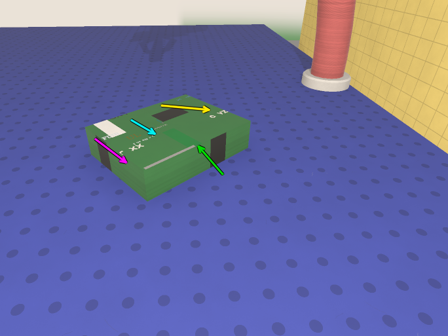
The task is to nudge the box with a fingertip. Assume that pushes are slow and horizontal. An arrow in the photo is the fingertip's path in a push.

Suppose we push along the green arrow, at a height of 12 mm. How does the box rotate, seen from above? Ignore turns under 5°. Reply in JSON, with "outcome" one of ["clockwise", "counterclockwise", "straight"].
{"outcome": "counterclockwise"}
